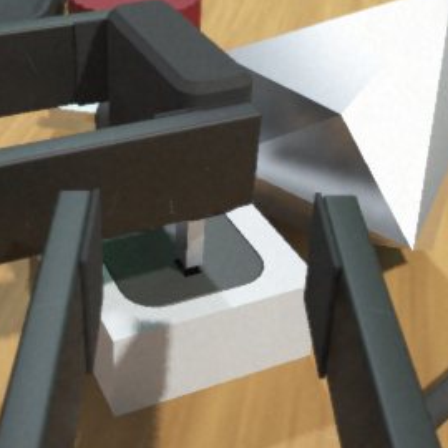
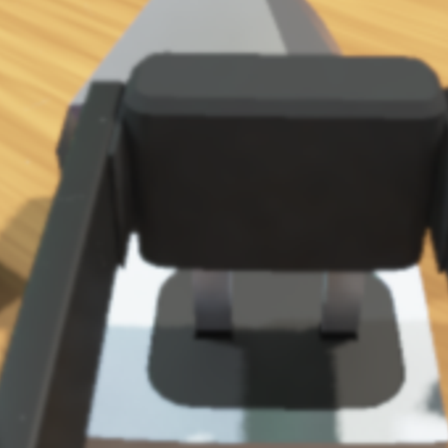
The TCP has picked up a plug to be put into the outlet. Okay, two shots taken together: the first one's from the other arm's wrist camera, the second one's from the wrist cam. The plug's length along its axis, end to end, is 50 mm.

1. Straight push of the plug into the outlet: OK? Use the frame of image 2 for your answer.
Yes. It's lined up and straight, so guide it straight in.
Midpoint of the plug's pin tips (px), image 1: (169, 233)
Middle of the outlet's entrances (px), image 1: (168, 239)
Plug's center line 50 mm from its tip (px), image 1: (174, 38)
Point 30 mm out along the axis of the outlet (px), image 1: (171, 130)
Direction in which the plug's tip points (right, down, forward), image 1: [-0.02, 0.83, 0.55]
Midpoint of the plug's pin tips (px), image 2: (276, 324)
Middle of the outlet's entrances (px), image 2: (276, 332)
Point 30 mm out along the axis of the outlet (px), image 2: (282, 199)
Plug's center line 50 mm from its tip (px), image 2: (286, 77)
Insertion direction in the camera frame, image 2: [-0.01, 0.86, 0.51]
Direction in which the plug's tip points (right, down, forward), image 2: [-0.01, 0.86, 0.51]
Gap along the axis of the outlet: 1.9 mm
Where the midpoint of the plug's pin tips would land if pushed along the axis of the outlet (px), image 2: (276, 331)
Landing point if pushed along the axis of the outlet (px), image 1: (169, 239)
